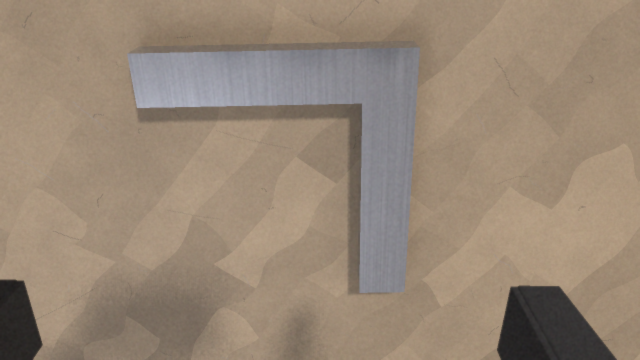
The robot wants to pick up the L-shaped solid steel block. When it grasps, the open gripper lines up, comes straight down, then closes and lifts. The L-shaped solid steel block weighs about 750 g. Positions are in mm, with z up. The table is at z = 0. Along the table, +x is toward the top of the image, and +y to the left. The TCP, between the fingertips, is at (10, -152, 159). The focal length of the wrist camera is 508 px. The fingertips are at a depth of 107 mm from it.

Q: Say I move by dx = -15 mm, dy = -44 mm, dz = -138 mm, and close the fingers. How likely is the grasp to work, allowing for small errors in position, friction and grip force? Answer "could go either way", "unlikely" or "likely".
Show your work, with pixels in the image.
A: Open fingertips: (285, 142) and (496, 145)
Their height above the table: 21 mm
Way in: clear.
Between the pads: nothing. They close 5 mm short of it.
Answer: unlikely

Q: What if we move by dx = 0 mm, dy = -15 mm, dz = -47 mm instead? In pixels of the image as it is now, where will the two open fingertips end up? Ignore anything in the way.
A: (166, 206) and (501, 210)

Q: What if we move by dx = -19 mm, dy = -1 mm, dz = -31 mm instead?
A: (111, 293) and (462, 298)

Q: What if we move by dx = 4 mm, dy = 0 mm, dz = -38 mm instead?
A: (101, 210) and (460, 214)
